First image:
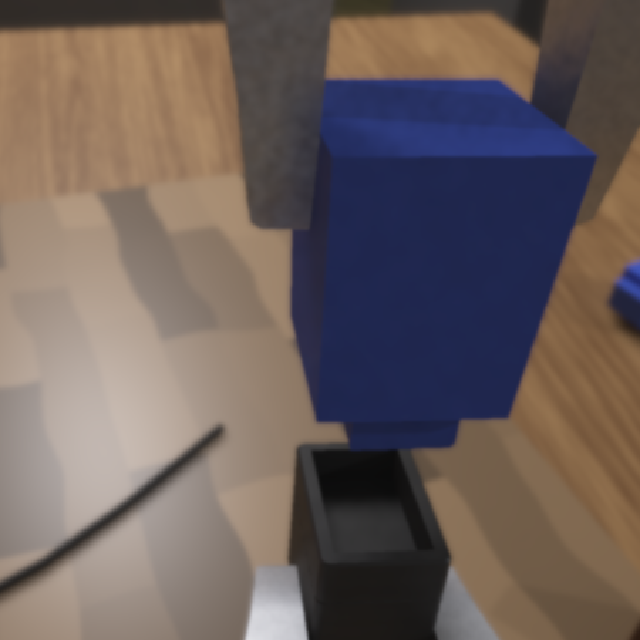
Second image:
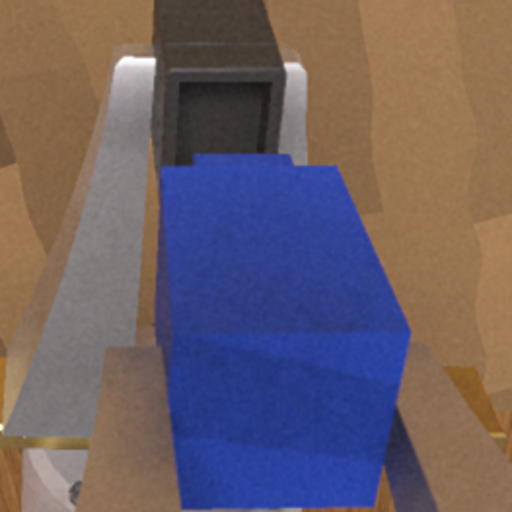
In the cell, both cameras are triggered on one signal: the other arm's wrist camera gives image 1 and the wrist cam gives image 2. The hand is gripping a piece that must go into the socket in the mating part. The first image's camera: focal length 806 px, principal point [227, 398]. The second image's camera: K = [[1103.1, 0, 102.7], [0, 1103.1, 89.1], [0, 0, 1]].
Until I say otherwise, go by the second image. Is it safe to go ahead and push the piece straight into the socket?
Yes. It's lined up and straight, so guide it straight in.
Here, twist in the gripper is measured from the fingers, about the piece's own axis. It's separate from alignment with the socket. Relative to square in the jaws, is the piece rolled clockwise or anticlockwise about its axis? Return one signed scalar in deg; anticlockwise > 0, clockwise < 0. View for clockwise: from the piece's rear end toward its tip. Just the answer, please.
0
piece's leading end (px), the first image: [382, 401]
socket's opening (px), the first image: [368, 496]
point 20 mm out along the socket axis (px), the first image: [386, 376]
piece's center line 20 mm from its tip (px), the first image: [405, 256]
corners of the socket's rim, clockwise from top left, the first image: [310, 450], [397, 447], [434, 549], [334, 553]
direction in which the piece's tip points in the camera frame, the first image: [-0.01, 0.82, 0.58]
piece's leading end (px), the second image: [235, 213]
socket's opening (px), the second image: [221, 143]
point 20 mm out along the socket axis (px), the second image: [239, 231]
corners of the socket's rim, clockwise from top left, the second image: [179, 82], [272, 81], [259, 200], [173, 201]
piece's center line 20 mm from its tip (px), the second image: [257, 319]
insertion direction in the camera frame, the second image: [-0.03, -0.53, 0.85]
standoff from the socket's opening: 16 mm
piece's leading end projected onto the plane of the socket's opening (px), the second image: [221, 143]
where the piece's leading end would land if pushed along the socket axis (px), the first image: [368, 496]
